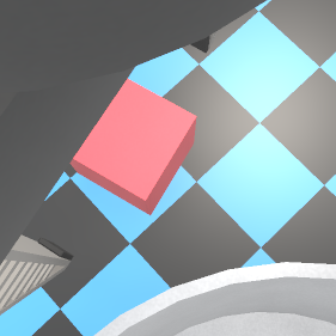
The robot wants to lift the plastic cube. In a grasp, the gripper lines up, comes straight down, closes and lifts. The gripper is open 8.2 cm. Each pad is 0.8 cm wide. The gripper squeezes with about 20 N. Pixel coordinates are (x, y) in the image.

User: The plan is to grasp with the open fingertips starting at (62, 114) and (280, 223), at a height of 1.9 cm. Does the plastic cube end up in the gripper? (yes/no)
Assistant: yes
